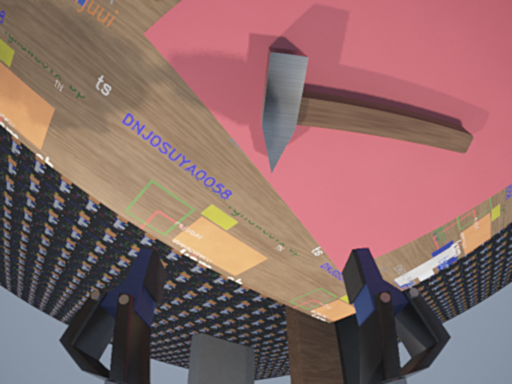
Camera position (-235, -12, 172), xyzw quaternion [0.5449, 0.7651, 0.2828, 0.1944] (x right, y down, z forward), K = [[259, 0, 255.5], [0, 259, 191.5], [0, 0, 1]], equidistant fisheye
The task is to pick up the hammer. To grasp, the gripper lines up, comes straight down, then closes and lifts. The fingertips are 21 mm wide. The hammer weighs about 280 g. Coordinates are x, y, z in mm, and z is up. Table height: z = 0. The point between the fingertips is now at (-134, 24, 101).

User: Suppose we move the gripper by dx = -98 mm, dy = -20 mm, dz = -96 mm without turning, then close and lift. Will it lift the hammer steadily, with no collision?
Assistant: No.
